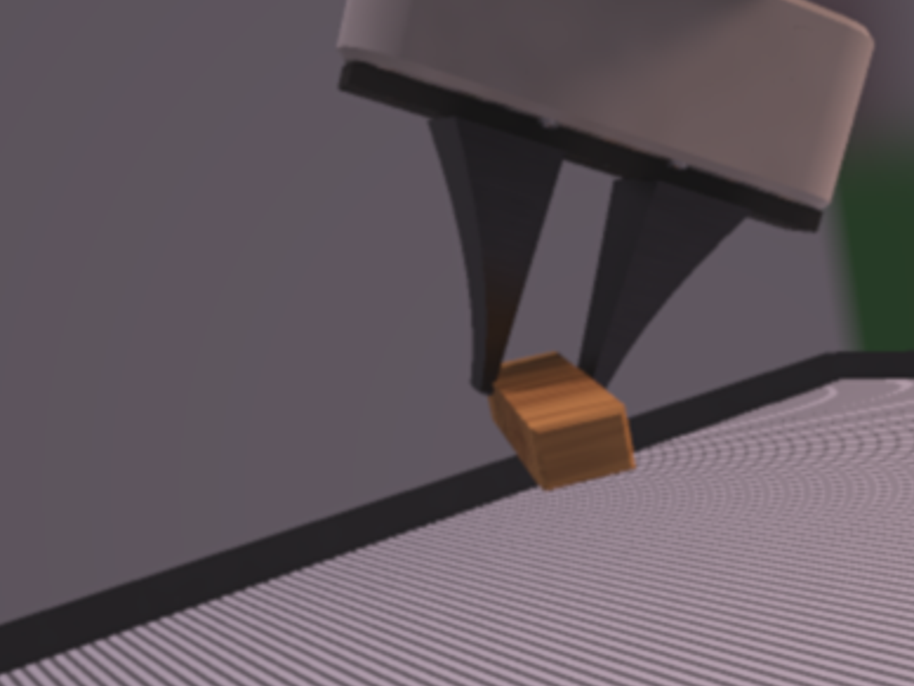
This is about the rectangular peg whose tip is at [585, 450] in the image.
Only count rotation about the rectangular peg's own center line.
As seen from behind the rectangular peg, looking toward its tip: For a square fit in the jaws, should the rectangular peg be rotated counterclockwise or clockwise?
Counterclockwise
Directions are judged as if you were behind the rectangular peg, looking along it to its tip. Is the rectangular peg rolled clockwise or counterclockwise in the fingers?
Clockwise
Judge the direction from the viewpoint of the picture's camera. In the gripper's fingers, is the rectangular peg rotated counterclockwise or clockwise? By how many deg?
Counterclockwise, 27°
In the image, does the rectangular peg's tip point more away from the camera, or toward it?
Toward
